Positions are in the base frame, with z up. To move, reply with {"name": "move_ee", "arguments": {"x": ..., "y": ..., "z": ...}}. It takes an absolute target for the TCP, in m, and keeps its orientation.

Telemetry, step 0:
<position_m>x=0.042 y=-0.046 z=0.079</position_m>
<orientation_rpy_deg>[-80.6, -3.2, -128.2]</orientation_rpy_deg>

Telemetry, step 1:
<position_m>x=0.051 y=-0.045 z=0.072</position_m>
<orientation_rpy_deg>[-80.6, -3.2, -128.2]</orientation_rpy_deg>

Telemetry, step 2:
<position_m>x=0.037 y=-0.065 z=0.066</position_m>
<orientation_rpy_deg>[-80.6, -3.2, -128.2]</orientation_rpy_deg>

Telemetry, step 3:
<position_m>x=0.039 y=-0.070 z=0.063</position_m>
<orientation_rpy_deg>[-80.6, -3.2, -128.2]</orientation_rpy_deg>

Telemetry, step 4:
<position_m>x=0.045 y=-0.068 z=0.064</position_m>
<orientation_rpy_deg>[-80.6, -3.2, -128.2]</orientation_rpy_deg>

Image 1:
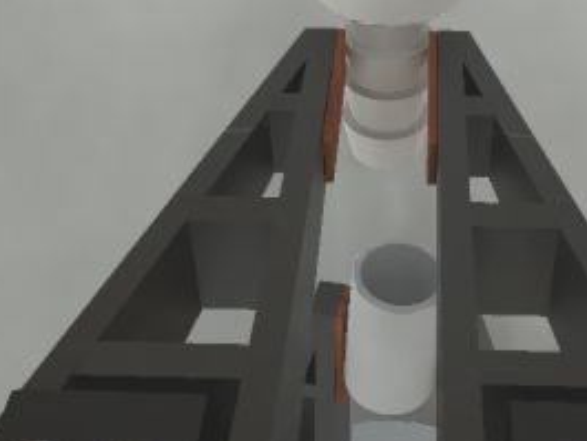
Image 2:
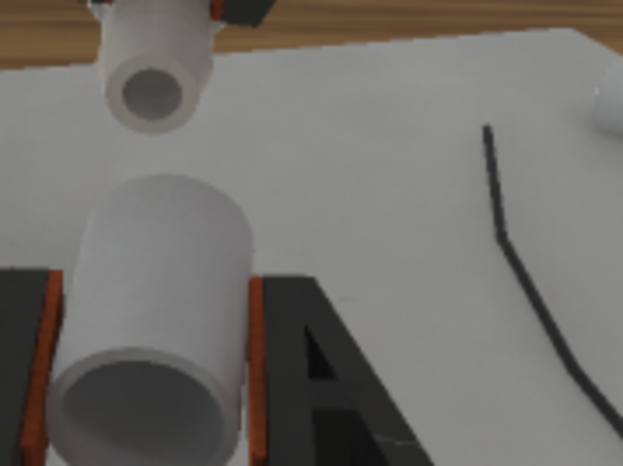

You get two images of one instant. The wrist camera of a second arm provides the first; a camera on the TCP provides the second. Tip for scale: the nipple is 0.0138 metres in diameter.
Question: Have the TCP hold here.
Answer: {"name": "move_ee", "arguments": {"x": 0.045, "y": -0.068, "z": 0.064}}
